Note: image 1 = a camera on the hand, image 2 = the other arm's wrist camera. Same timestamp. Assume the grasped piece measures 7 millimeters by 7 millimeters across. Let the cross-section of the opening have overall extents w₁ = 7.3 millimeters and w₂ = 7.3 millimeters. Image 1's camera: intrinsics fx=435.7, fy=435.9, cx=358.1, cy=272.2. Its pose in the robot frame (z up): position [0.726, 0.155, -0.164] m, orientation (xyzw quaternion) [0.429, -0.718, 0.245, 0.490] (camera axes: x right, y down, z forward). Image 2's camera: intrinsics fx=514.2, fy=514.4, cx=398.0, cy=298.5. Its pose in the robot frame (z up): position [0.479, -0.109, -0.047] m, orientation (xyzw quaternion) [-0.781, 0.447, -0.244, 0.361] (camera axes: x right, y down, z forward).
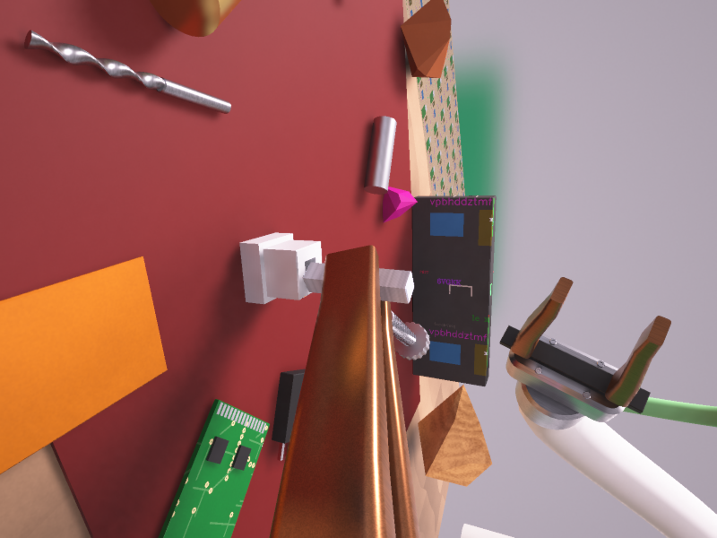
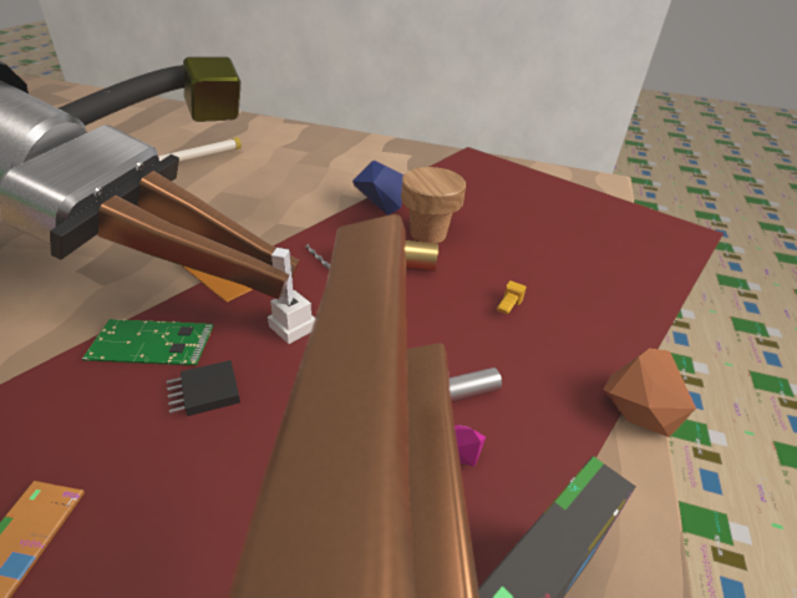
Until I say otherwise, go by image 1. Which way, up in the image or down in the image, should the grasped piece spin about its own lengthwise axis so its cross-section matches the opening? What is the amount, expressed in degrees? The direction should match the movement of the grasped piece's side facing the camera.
up, 33 deg
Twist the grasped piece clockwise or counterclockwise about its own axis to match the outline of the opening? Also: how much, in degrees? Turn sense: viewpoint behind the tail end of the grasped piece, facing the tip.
clockwise, 33 deg
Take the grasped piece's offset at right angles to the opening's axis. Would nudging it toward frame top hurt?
No
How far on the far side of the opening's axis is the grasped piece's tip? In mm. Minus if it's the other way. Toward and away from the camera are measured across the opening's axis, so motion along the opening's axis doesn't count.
-1
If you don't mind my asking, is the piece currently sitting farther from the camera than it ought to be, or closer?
closer
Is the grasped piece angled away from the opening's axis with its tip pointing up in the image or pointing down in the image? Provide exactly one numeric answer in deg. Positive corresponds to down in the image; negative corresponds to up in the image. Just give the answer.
-1
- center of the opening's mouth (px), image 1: [310, 269]
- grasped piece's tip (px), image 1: [308, 277]
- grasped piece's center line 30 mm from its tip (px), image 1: [395, 286]
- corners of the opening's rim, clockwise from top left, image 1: [304, 261], [315, 256], [316, 277], [306, 283]
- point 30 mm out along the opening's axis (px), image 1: [396, 276]
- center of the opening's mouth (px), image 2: [290, 301]
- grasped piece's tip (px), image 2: [285, 300]
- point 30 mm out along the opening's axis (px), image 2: [286, 258]
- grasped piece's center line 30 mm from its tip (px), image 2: [281, 259]
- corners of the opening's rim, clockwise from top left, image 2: [281, 301], [292, 296], [299, 302], [289, 307]
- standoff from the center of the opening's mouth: 0 mm
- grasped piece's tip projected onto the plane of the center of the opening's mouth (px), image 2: [285, 301]
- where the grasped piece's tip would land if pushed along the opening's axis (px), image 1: [308, 276]
